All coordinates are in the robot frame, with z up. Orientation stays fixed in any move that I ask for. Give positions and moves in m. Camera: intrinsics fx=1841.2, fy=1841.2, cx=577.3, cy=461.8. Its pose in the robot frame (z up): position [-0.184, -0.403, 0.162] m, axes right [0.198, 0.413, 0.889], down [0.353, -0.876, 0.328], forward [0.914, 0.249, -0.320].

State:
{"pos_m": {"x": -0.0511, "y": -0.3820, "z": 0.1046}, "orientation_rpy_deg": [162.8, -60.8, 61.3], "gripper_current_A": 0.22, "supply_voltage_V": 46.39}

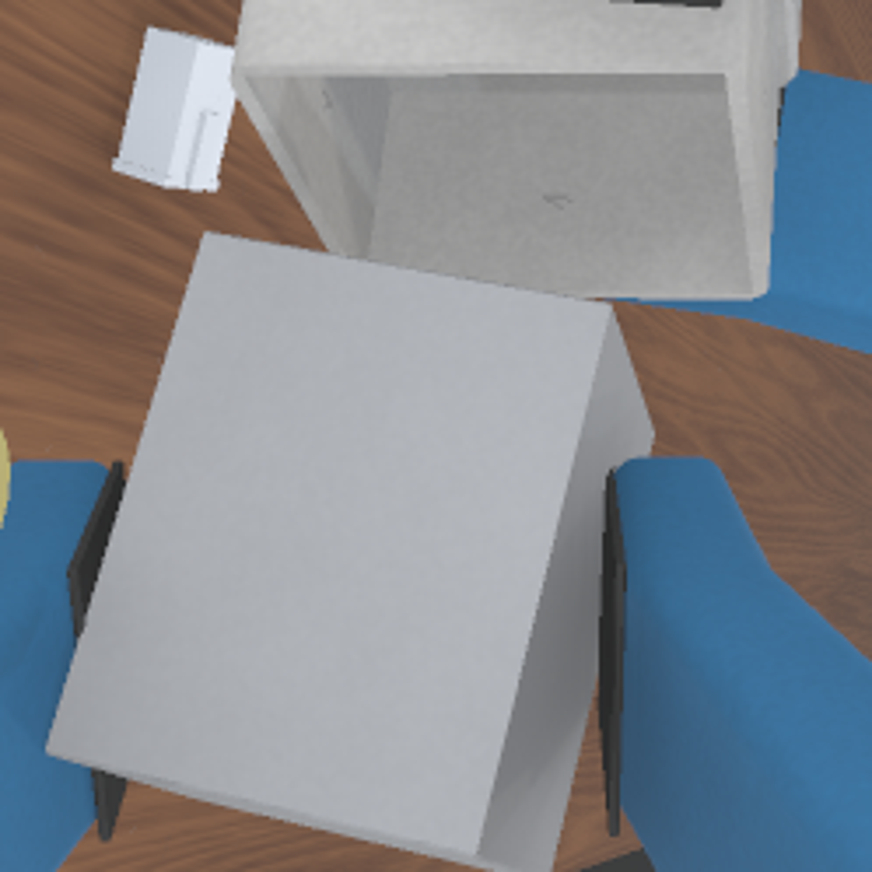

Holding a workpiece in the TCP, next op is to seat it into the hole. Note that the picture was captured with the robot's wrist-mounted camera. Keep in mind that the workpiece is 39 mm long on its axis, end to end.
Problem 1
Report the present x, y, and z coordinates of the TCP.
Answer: {"x": -0.0511, "y": -0.3820, "z": 0.1046}

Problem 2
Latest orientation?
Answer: [162.8, -60.8, 61.3]
